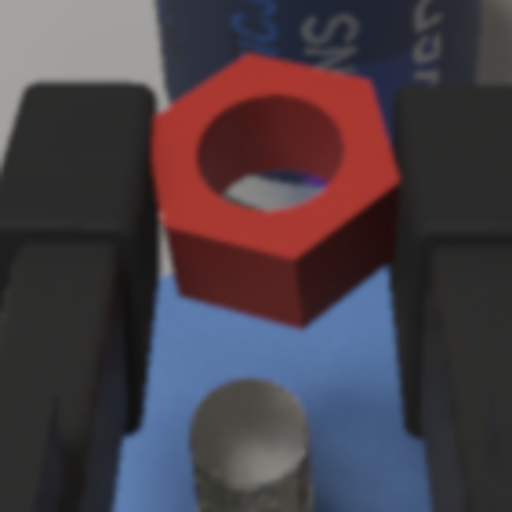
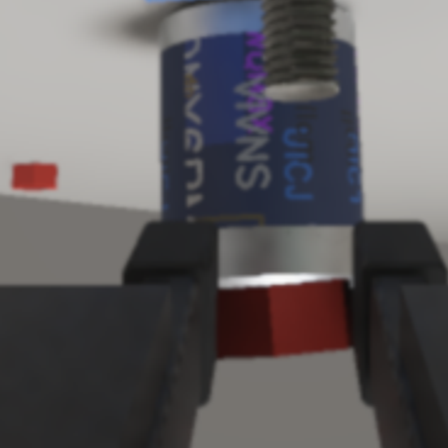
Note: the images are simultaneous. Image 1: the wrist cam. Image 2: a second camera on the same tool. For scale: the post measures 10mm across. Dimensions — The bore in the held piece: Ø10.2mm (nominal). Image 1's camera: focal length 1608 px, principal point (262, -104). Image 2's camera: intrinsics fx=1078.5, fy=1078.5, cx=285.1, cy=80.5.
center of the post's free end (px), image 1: (248, 428)
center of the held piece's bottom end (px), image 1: (279, 225)
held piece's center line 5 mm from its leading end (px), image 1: (273, 182)
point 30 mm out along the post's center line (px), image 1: (230, 198)
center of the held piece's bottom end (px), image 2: (282, 282)
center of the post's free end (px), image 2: (301, 94)
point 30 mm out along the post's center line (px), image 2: (310, 336)
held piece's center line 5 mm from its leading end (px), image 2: (285, 323)
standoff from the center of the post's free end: 23 mm
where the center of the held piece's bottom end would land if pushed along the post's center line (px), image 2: (276, 99)
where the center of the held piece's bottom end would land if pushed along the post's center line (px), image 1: (287, 399)
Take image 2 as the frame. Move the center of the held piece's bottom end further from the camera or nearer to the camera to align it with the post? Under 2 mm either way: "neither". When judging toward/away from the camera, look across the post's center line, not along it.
nearer
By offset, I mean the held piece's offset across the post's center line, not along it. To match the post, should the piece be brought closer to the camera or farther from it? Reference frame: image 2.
Closer
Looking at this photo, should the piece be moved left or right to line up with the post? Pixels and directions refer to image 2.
It should be moved right.
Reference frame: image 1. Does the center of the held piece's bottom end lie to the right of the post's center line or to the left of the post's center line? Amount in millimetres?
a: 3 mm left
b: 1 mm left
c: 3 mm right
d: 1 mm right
c
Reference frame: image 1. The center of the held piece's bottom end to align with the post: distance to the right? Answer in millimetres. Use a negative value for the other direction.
-3
